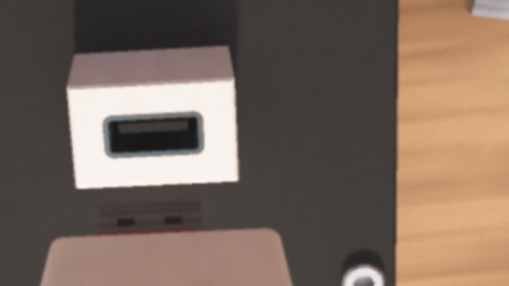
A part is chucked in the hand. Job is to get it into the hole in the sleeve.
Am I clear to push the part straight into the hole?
Yes. It's lined up and straight, so guide it straight in.
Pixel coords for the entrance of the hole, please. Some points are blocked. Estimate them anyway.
(153, 135)
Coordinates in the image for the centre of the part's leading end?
(151, 216)
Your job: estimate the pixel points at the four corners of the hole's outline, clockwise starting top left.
(107, 120), (197, 116), (199, 149), (110, 153)
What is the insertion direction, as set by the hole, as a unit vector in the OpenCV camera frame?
[0.05, -0.32, 0.95]
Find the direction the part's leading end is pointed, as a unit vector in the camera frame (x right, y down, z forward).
[0.05, -0.32, 0.95]
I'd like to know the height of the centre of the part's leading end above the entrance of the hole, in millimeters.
25 mm
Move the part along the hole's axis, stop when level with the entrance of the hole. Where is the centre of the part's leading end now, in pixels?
(152, 133)
